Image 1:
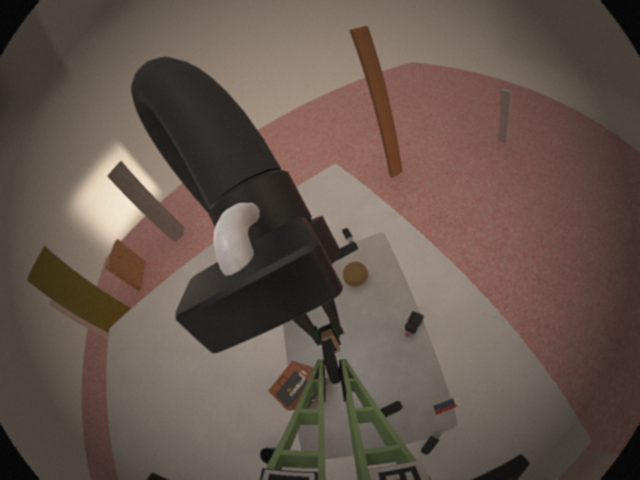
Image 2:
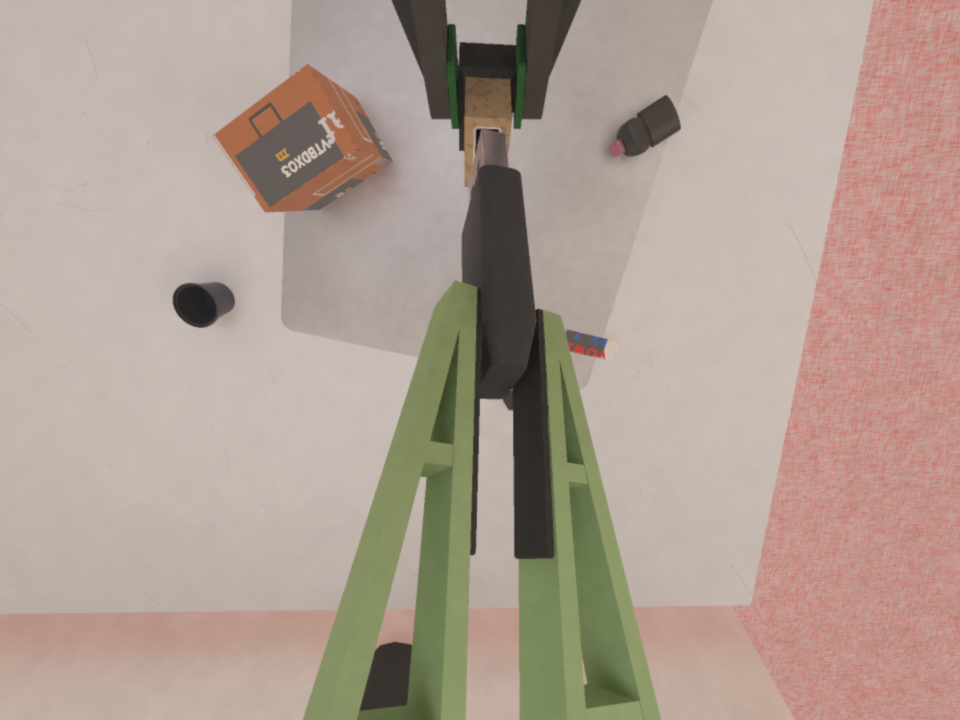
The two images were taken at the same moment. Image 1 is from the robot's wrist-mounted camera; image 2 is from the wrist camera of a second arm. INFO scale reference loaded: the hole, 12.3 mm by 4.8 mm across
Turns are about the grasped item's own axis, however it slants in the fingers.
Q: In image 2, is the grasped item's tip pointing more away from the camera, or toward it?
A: Away
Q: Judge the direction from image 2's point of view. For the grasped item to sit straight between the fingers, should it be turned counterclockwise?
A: No
